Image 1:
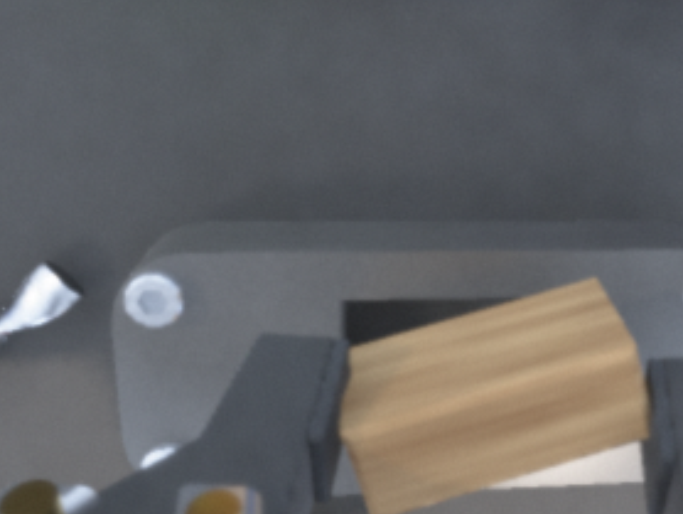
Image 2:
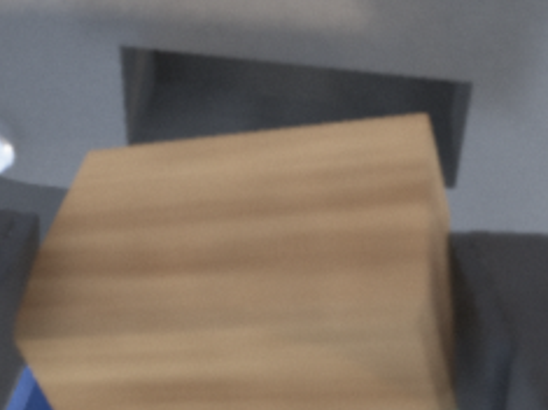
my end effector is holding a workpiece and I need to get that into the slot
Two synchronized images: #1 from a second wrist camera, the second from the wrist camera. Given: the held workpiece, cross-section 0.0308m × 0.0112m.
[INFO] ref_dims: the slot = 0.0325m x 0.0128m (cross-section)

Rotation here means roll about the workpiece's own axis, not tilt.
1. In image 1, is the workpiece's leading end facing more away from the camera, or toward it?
Away

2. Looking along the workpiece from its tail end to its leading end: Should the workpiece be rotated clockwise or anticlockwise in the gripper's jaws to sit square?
Clockwise
